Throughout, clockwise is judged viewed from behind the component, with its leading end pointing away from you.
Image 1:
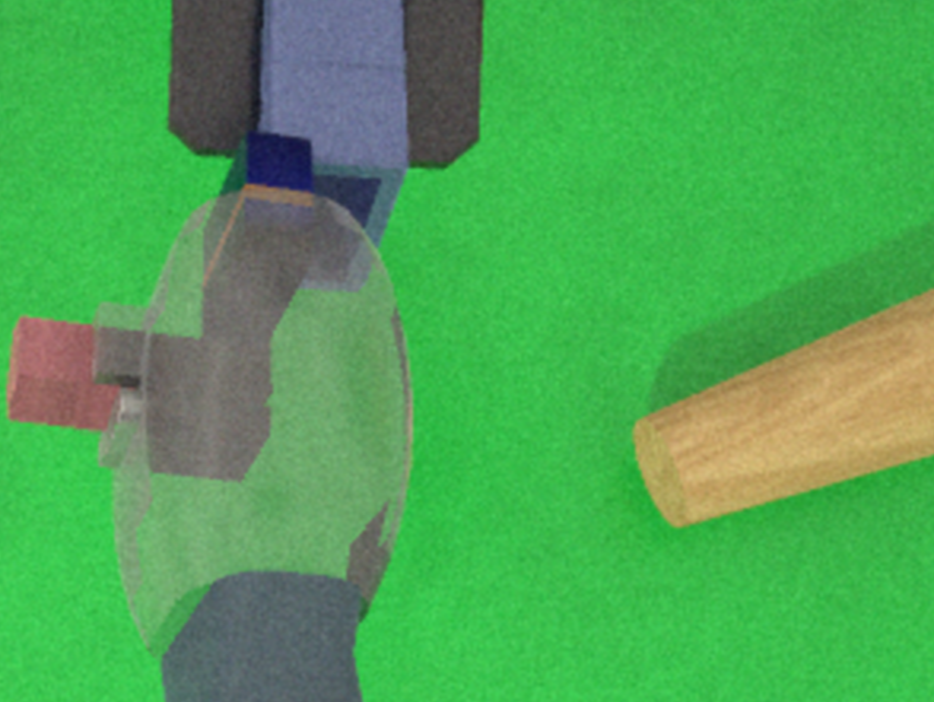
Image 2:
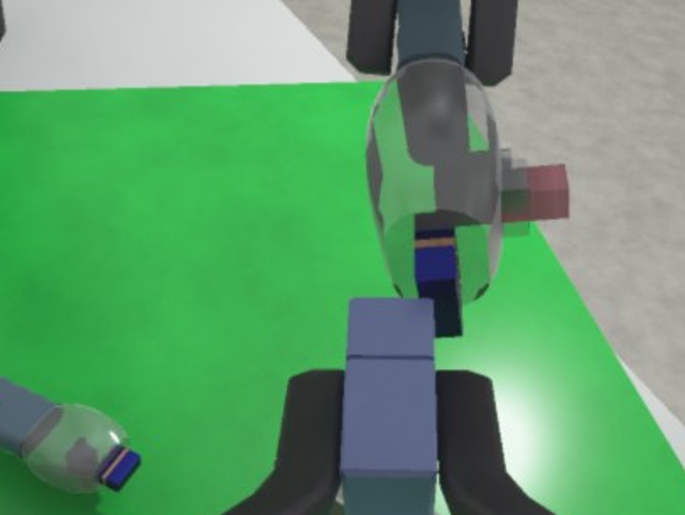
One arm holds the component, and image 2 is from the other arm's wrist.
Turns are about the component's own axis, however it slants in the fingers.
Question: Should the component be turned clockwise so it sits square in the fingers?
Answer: No
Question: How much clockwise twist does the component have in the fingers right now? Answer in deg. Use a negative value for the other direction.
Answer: 15
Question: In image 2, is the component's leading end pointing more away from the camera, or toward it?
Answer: Toward
